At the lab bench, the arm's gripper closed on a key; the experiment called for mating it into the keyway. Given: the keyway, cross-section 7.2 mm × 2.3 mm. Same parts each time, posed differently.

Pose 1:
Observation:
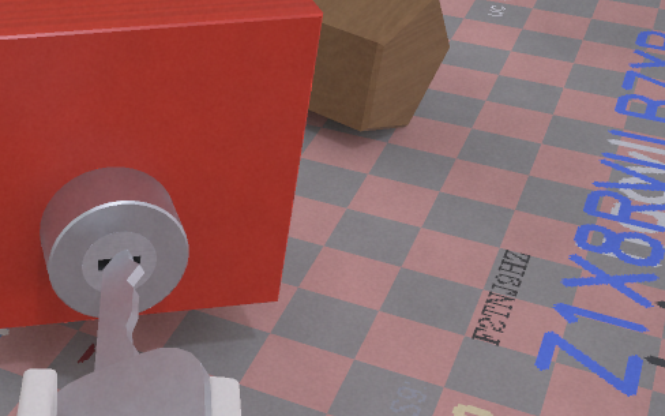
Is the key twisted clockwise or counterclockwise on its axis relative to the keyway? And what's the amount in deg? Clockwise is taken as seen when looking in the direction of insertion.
counterclockwise, 31 deg
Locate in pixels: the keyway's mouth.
[119, 263]

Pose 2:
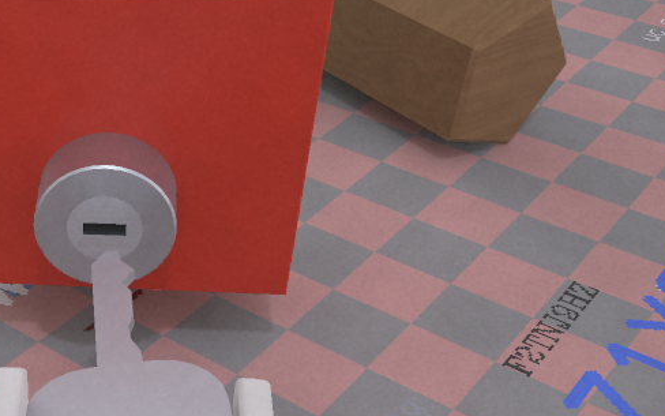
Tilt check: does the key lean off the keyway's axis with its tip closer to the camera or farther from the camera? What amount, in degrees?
0 deg
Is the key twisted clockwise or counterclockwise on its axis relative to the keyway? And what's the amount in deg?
counterclockwise, 8 deg
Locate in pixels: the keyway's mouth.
[104, 229]
